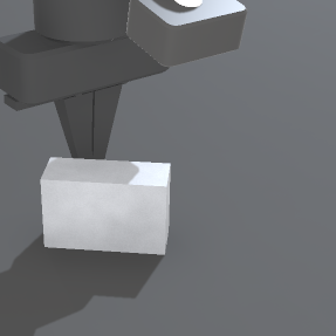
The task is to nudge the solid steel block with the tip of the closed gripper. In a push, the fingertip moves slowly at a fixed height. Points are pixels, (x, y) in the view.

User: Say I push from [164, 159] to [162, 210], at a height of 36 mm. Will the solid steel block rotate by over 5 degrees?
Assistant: Yes.
